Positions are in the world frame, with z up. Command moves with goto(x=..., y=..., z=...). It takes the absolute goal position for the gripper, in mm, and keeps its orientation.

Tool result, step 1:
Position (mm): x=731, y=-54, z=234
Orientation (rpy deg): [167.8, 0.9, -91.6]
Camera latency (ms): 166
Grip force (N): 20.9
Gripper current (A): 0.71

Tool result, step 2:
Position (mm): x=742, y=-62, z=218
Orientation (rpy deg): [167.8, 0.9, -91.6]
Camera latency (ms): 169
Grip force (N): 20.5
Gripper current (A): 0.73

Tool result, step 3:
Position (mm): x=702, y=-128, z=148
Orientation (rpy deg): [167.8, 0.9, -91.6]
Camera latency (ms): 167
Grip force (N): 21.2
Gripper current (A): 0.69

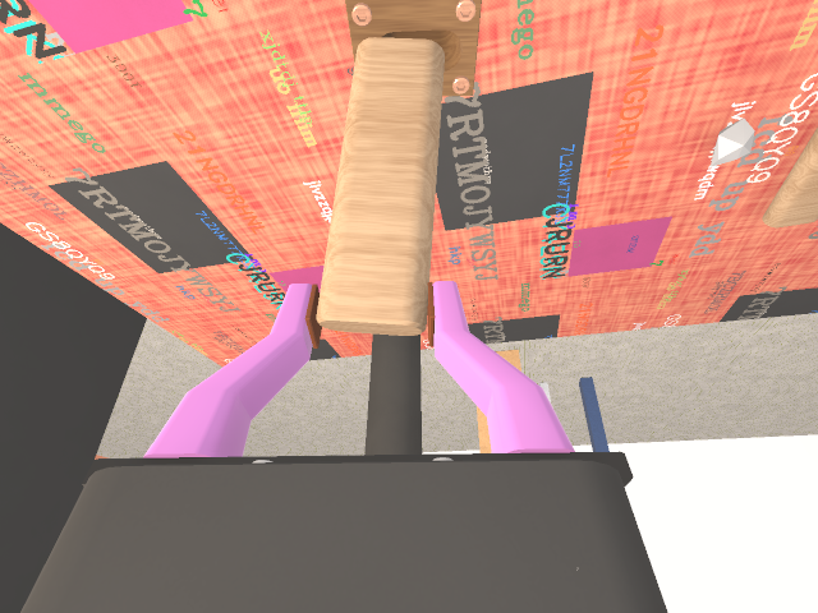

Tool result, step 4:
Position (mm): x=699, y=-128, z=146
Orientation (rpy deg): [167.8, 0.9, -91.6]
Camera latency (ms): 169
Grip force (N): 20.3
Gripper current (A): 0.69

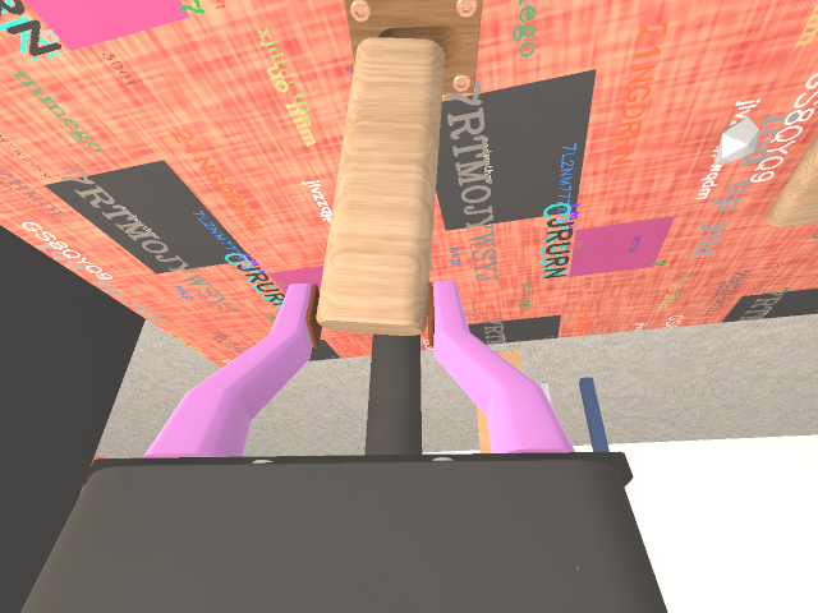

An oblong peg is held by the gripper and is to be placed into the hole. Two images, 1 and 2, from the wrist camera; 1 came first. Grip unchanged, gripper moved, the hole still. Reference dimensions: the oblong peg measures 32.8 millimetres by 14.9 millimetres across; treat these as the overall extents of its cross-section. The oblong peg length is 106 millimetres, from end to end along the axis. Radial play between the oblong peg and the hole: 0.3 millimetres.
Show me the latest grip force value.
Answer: 20.3 N
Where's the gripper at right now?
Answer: x=699, y=-128, z=146
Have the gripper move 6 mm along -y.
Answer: goto(x=699, y=-134, z=146)
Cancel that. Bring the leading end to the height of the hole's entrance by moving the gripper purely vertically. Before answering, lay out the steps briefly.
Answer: Now at x=699, y=-128, z=146
Move by x=0, y=0, z=-4
x: 699 + 0 = 699
y: -128 + 0 = -128
z: 146 - 4 = 142
Final answer: goto(x=699, y=-128, z=142)
